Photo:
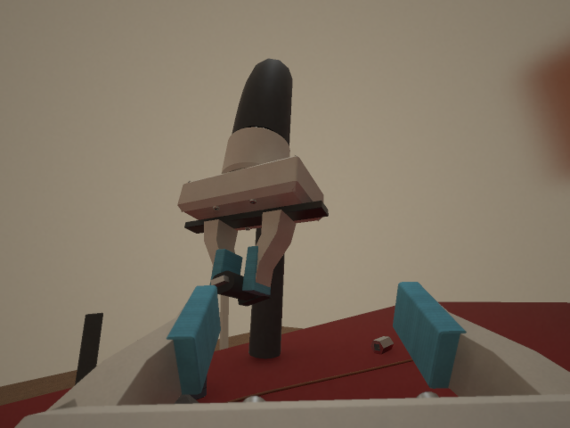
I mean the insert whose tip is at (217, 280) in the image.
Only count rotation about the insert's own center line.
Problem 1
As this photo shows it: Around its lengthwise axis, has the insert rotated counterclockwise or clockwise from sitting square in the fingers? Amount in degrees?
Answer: 19° counterclockwise
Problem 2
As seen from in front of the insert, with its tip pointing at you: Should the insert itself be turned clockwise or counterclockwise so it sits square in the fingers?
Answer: clockwise
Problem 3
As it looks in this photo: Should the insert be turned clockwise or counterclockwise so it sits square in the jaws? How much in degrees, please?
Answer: 19° clockwise
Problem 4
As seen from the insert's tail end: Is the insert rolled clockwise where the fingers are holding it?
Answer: yes
